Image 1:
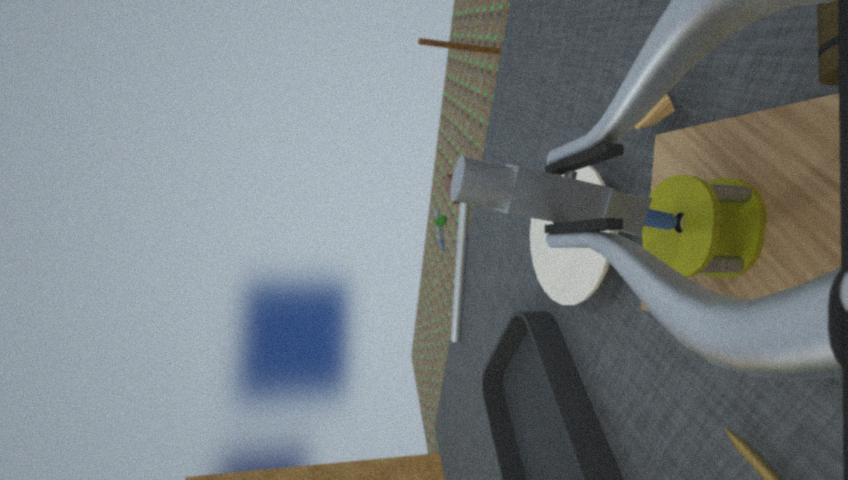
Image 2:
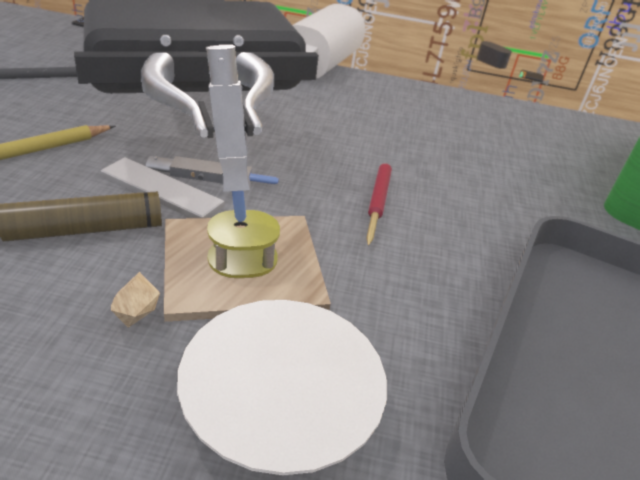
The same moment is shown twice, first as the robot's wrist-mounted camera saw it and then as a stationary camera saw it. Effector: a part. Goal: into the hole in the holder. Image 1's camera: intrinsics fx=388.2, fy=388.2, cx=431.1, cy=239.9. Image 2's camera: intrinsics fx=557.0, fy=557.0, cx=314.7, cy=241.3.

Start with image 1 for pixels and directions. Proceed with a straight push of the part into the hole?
No. Swing the part's rear end 6.6° toward the bottom of the picture and 10.0° further from the camera, pivoting on its leading end. Turn it 8.1° anticlockwise, as seen from its rear end. Then push it straight in.
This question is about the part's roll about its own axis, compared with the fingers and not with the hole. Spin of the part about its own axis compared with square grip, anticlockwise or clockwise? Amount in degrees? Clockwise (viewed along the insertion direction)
clockwise, 15.0°
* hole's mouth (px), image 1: (680, 222)
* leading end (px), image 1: (673, 222)
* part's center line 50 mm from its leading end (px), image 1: (537, 194)
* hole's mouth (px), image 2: (240, 224)
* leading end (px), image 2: (241, 220)
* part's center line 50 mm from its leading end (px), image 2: (227, 107)
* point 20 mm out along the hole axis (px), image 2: (242, 186)
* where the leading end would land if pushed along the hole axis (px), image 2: (240, 224)
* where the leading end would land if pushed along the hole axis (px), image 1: (680, 222)
